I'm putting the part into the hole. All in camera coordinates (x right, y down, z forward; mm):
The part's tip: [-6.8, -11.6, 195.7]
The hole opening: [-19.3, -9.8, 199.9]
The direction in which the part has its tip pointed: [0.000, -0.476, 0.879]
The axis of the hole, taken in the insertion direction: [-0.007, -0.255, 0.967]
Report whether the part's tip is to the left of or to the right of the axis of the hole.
right
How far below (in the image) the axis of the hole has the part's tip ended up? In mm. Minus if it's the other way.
-2.9
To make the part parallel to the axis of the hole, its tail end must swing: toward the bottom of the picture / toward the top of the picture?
up
